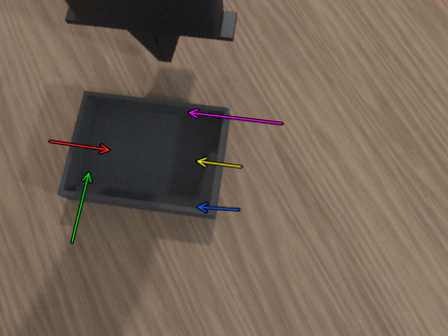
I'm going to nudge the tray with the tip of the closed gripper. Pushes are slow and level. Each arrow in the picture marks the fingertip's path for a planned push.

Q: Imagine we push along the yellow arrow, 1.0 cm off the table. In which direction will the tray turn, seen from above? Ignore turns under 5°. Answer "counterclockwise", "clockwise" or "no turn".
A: no turn

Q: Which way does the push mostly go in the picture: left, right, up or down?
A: left

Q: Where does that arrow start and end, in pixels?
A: From (241, 166) to (197, 161)
